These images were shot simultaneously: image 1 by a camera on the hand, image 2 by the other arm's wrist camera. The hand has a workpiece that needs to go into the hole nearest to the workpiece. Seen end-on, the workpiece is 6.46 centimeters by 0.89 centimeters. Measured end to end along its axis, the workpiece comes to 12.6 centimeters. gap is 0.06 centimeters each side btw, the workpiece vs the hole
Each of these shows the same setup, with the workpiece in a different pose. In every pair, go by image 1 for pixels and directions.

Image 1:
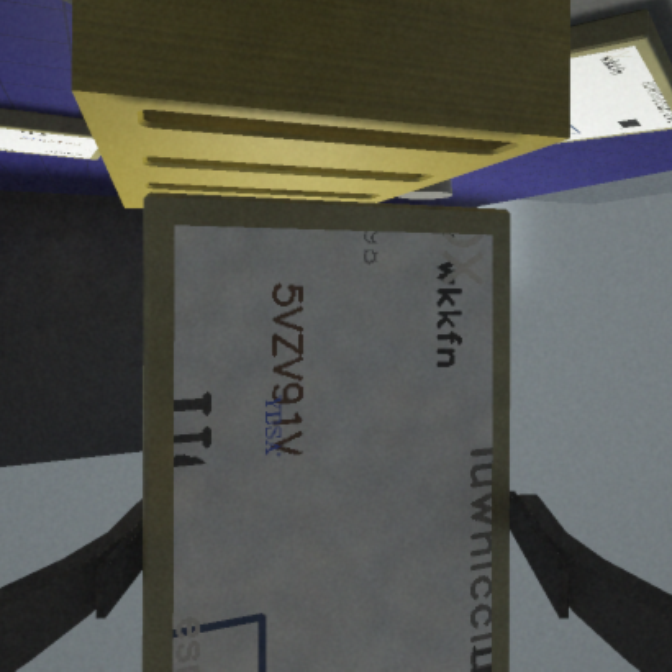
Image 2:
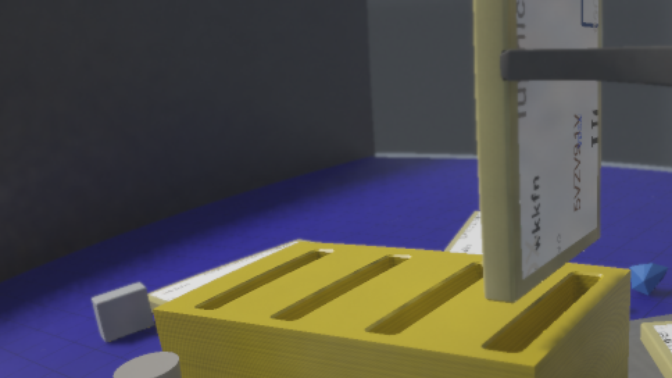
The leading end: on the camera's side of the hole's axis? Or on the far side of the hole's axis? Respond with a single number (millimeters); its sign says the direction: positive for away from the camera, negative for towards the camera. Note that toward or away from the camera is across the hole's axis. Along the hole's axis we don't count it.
0

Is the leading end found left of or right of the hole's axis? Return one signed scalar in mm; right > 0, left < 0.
0

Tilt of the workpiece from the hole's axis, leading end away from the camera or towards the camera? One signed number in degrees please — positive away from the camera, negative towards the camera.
0

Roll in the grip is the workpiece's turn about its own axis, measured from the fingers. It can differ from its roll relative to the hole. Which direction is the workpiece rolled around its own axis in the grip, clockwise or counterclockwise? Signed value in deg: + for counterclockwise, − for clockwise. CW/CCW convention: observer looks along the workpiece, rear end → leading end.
-20

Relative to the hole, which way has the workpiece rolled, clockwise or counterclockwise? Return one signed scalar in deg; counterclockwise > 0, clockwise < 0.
0

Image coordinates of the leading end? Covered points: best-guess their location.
(340, 203)

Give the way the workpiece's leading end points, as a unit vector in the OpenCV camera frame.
[0.00, -1.00, 0.00]

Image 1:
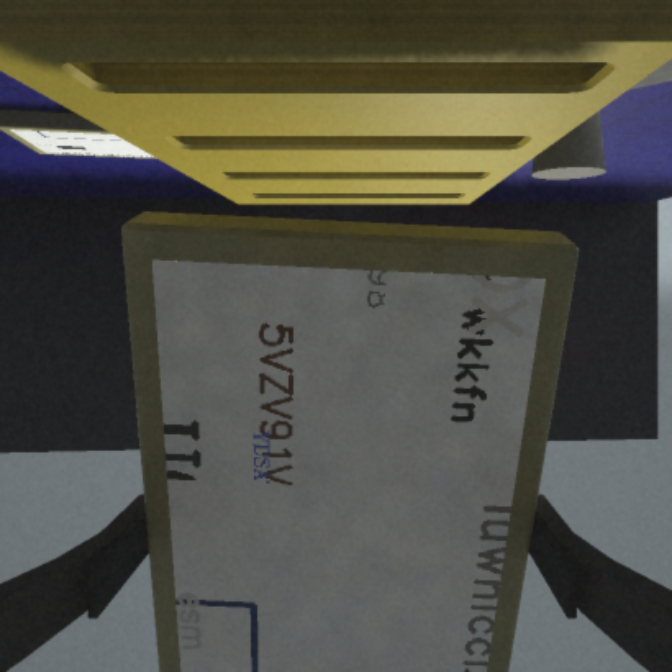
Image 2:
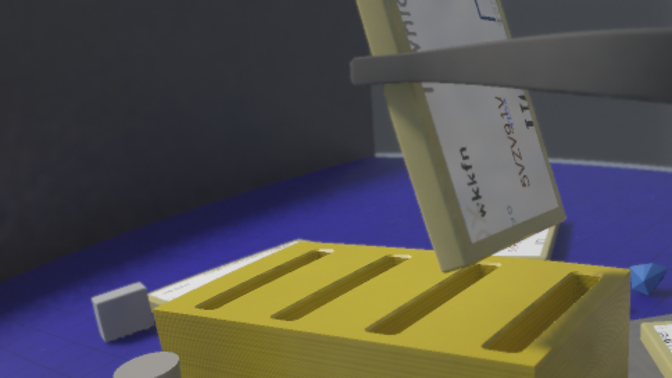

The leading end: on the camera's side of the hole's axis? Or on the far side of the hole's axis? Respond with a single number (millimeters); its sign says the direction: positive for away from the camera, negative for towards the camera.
11

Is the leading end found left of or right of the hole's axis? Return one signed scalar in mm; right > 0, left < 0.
2

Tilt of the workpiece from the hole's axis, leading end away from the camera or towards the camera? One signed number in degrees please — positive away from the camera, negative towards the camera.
-19

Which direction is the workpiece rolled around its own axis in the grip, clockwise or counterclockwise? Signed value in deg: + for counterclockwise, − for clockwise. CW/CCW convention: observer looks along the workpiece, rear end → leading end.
0

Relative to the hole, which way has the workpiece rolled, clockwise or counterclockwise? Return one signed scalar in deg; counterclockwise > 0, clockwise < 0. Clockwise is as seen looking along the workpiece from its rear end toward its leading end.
0

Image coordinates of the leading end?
(351, 227)

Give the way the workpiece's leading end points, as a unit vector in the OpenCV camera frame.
[0.05, -0.95, -0.32]
